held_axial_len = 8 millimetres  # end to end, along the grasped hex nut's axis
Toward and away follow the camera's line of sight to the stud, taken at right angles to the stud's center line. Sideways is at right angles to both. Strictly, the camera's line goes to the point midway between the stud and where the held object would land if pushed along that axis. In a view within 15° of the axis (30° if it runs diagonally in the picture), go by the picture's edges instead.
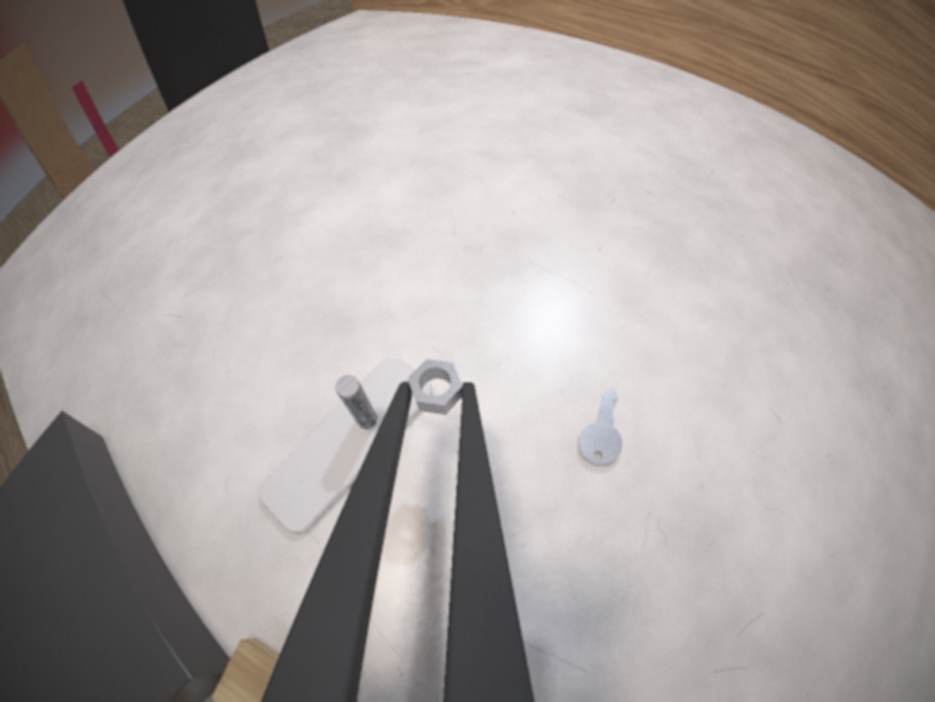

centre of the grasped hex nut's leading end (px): (437, 392)
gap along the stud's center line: 6.3 mm

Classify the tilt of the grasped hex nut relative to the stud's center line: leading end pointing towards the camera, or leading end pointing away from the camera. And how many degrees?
0°

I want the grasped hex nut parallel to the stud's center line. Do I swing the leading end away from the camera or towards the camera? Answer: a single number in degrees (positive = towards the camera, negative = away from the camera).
0

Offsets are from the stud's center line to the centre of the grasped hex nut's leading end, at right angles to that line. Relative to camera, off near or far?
Near
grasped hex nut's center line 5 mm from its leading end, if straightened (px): (435, 386)
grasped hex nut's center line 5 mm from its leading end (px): (435, 386)
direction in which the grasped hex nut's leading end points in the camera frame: [0.03, 0.52, 0.85]
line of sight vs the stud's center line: 32°
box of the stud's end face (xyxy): [334, 374, 358, 396]
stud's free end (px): (346, 385)
